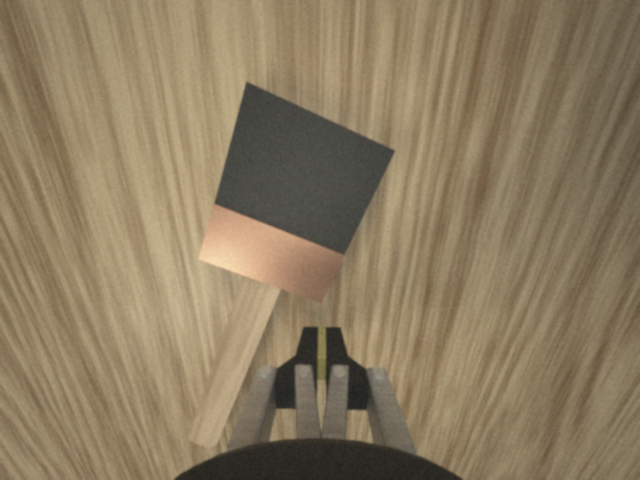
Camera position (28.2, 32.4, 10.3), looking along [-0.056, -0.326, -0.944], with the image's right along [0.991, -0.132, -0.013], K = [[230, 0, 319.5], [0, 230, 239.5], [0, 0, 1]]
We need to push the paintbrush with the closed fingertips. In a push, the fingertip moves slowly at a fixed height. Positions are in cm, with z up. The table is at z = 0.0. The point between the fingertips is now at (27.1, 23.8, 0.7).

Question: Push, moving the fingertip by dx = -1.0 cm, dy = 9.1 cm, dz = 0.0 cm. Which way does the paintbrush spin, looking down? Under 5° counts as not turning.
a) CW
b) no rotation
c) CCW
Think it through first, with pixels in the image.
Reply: The push goes from (321, 337) to (266, 153).
In the image, it goes mostly up.
The center of mass is at (264, 277).
The push's line passes right of the center of mass.
Pushing up, right of the center of mass, turns it counterclockwise.
Answer: c
